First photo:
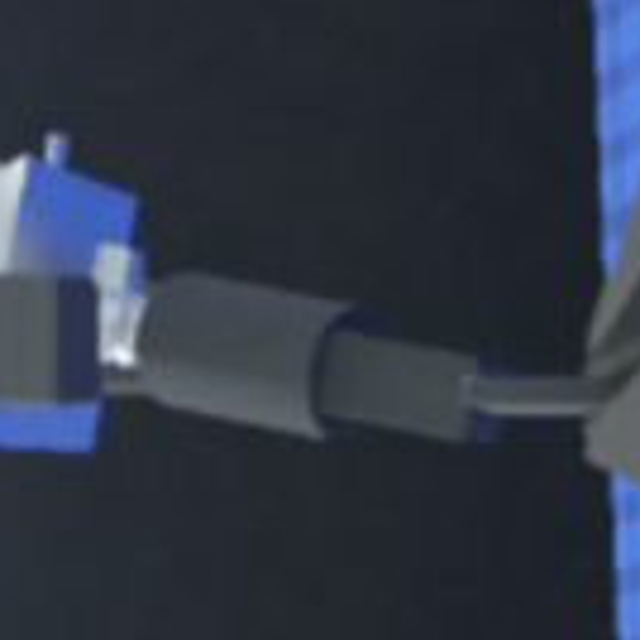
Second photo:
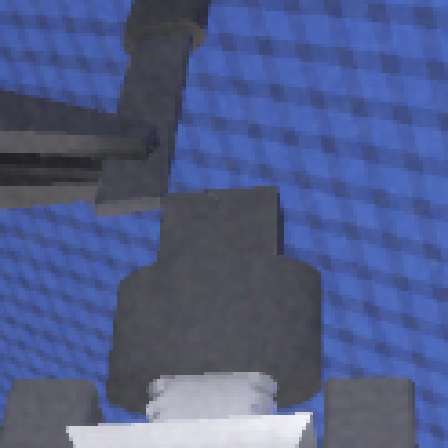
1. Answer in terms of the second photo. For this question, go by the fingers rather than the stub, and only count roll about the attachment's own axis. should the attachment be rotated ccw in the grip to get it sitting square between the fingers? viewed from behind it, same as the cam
no

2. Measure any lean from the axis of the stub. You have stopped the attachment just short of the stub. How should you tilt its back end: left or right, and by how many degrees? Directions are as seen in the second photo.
Left, 2°

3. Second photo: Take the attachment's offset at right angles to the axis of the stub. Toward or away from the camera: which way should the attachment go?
Away from the camera

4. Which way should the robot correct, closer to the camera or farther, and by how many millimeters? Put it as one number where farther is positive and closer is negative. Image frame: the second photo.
+4 mm

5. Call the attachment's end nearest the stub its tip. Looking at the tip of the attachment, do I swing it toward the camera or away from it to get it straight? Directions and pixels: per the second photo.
Away

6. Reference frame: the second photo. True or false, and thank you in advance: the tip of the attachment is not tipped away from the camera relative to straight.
True

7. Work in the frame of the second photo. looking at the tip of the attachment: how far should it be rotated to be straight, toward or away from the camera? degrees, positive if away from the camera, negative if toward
+11°

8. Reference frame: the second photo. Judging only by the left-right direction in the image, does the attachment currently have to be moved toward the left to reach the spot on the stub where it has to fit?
Yes
